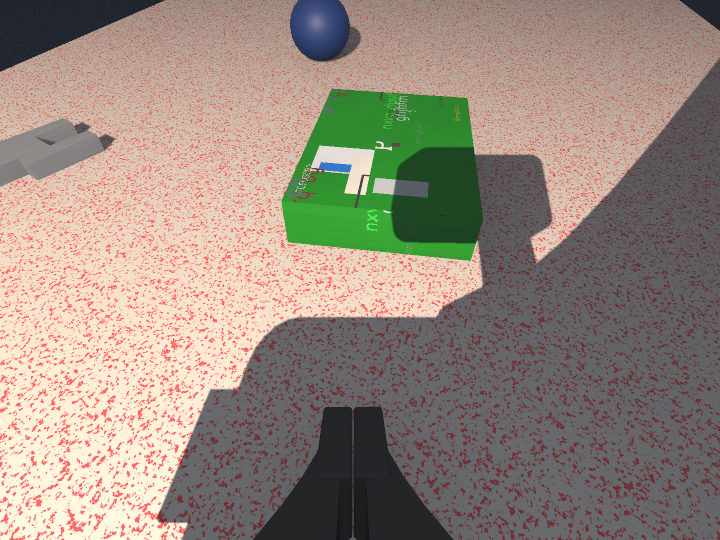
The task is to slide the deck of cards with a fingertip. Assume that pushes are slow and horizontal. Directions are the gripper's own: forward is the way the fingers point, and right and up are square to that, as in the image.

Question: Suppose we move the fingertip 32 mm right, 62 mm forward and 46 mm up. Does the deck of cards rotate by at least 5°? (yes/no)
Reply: yes

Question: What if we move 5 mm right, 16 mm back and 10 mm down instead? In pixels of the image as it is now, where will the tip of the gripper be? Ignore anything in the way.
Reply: [379, 522]
